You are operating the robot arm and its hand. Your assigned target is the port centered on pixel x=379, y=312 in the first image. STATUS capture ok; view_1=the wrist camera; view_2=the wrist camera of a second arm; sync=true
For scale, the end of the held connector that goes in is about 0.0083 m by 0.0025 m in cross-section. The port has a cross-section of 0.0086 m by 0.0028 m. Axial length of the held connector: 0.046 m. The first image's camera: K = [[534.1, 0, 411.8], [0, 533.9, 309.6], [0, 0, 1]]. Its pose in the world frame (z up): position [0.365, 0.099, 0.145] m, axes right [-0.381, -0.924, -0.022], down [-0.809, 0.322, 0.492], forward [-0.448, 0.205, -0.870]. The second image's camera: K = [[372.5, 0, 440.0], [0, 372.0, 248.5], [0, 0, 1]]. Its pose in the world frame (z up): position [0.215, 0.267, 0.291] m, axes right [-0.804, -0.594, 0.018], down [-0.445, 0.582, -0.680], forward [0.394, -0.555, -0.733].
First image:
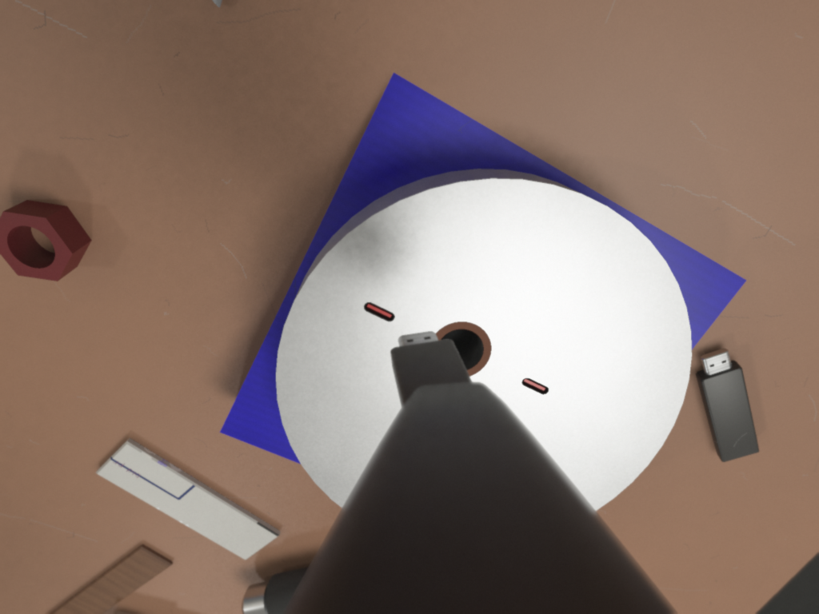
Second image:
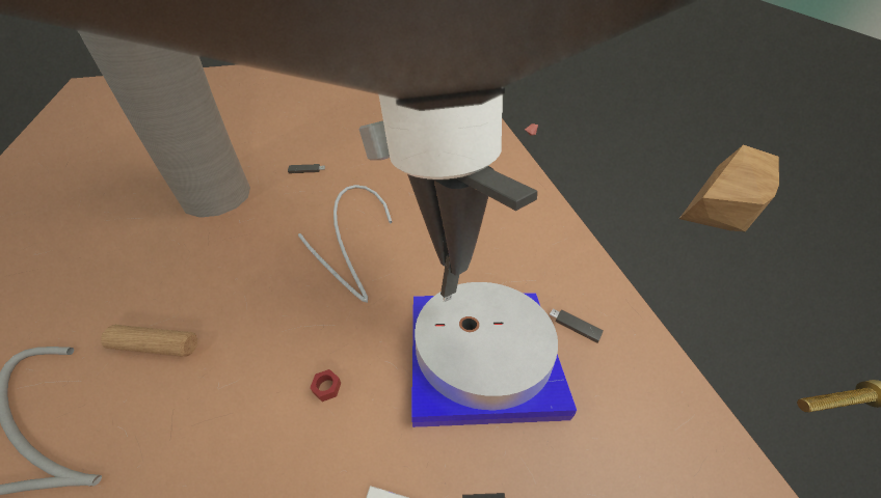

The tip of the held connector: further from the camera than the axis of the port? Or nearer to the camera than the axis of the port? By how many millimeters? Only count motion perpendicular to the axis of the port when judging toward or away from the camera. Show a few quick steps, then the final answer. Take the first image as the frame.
The first image: tip at (416, 337), port at (379, 312)
The second image: tip at (447, 299), port at (439, 325)
Let g be the gap along the axis, d the offset away from the first image's camera, and s the offset to the right in the first image
s ≈ 8.3 mm
In the first image it looks 5.4 mm out along the axis: 0.37 g + 0.92 d - 0.08 s = 5.4
In the second image it looks 19.7 mm out along the axis: 0.64 g - 0.63 d + 0.43 s = 19.7
Solving: g = 22.7 mm, d = -2.5 mm
So: nearer, 2.5 mm
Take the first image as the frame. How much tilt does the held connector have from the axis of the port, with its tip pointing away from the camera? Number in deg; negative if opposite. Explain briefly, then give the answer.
Tip at (416, 337)
10 mm back along its center line: (424, 360)
If it were straight, that would be at (419, 358)
The difference has a component of 1.9 px further from the camera
At about 4.53 px/mm, that's 1.9 / 4.53 = 0.4 mm
Its back end leans asin(0.4 / 10) = 2° that way, so its tip points nearer to the camera
So: -2
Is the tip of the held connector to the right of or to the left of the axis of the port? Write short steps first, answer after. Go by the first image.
Tip at (416, 337), port at (379, 312)
Gap along the axis ≈ 22.5 mm
Pushed straight in, it lands at (411, 300)
Its miss has a component of 32.8 px to the right
Scale that way ≈ 3.94 px/mm
Offset = 32.8 / 3.94 = 8.3 mm
So: right
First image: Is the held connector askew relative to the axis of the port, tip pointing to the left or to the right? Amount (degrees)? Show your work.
Tip at (416, 337)
10 mm back along its center line: (424, 360)
If it were straight, that would be at (419, 358)
The difference has a component of 4.8 px to the right
At about 5.06 px/mm, that's 4.8 / 5.06 = 0.9 mm
Its back end leans asin(0.9 / 10) = 5° that way, so its tip points to the left
So: left, 5°
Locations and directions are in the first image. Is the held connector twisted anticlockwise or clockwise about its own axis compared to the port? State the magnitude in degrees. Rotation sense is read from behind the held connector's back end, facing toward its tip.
anticlockwise, 34°
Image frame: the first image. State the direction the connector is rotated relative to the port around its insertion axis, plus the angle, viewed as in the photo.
counterclockwise, 34°
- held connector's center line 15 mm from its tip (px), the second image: (449, 285)
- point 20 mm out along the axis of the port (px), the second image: (440, 308)
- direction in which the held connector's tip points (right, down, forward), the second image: [-0.11, 0.79, 0.60]
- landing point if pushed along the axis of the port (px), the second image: (446, 318)
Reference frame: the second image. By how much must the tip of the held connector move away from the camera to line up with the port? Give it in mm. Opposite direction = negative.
-6.9
